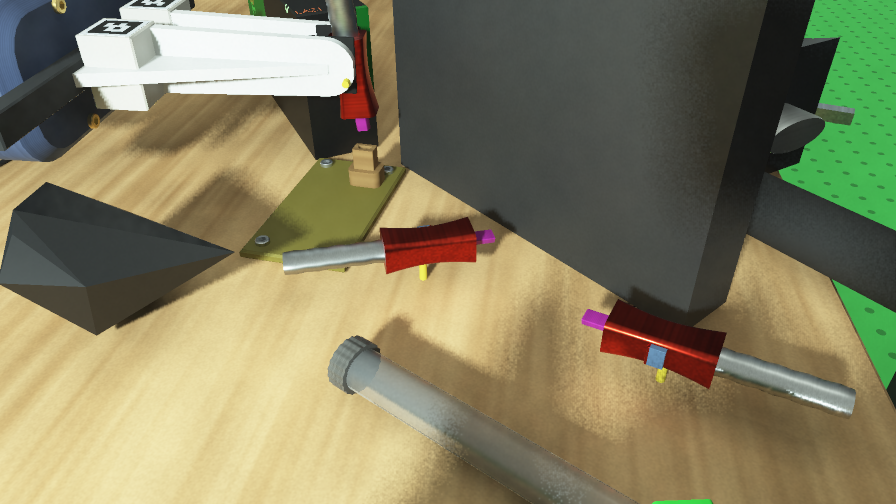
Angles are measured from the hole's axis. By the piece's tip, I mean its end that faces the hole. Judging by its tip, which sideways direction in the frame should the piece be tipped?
Left

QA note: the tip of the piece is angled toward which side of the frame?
Right
